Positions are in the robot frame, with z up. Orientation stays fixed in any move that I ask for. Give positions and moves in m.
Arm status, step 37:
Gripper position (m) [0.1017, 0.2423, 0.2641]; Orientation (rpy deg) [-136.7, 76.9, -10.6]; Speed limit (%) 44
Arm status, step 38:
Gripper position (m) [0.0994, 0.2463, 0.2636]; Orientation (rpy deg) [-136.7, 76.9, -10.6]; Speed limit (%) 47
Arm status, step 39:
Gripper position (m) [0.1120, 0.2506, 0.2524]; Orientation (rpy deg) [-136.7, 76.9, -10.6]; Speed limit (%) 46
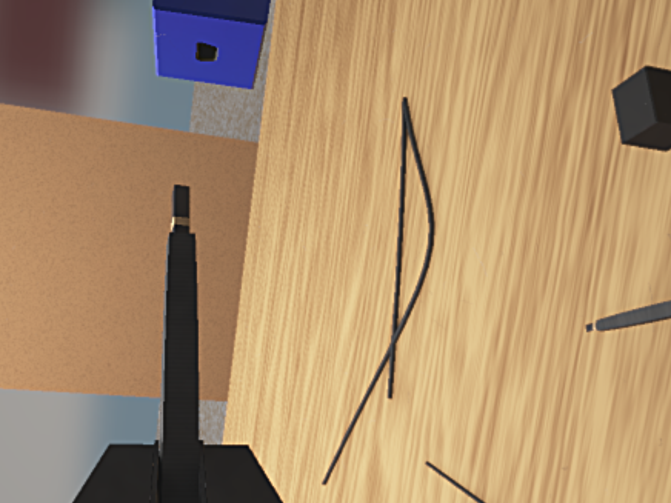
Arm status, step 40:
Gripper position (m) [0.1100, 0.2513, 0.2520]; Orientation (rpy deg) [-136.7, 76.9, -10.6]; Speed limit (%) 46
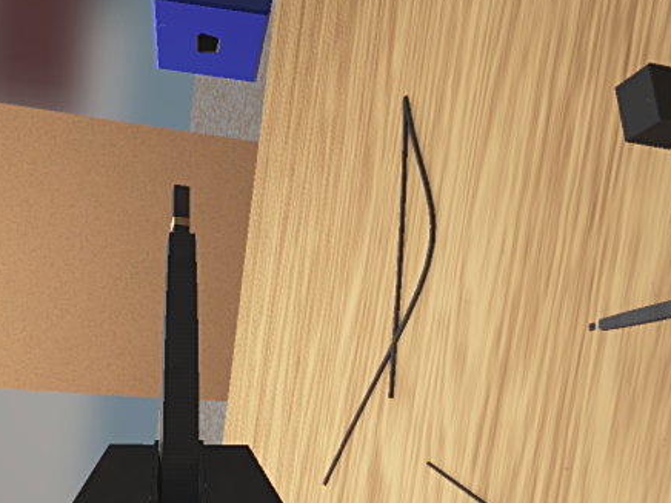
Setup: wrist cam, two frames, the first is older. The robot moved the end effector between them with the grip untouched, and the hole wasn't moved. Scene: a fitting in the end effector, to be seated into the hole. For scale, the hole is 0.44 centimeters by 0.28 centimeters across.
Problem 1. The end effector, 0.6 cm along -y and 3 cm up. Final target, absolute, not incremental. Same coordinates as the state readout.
[0.1100, 0.2453, 0.2820]
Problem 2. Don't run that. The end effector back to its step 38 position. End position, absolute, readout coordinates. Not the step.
[0.0994, 0.2463, 0.2636]
